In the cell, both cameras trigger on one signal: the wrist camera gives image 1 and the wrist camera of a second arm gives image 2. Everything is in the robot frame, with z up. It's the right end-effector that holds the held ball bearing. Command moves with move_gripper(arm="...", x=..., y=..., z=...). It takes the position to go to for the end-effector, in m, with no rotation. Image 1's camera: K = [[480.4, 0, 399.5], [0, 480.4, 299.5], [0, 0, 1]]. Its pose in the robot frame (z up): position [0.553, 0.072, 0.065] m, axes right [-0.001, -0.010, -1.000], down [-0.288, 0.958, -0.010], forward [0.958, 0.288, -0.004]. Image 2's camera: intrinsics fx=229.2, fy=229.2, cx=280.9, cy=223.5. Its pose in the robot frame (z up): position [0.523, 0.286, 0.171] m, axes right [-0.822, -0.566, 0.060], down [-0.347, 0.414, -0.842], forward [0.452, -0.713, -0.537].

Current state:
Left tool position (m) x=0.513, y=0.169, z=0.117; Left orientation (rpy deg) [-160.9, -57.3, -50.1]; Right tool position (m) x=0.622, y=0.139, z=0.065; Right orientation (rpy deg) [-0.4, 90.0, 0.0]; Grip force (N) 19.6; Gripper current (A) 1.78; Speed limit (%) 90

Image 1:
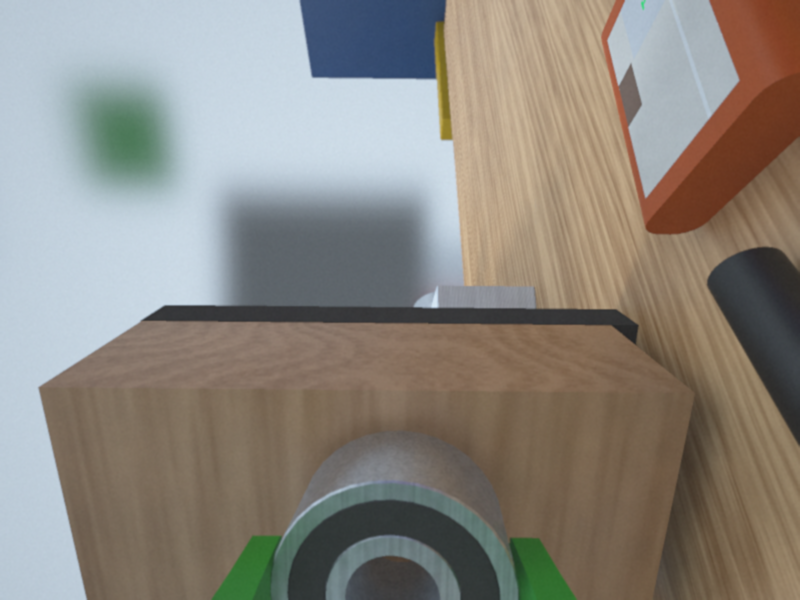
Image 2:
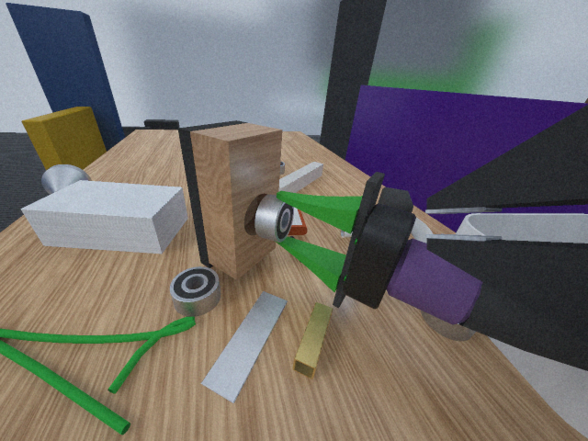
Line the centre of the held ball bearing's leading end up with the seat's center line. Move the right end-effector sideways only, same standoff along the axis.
move_gripper(arm="right", x=0.622, y=0.142, z=0.065)
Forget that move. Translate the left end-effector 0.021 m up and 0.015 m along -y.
move_gripper(arm="left", x=0.513, y=0.154, z=0.138)
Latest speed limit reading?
90%
